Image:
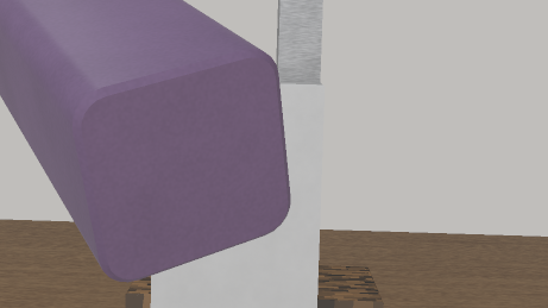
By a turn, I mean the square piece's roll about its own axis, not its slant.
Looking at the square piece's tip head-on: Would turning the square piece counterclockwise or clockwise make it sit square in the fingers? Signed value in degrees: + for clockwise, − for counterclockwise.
23

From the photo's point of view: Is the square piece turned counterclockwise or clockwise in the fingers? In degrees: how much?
counterclockwise, 23 degrees
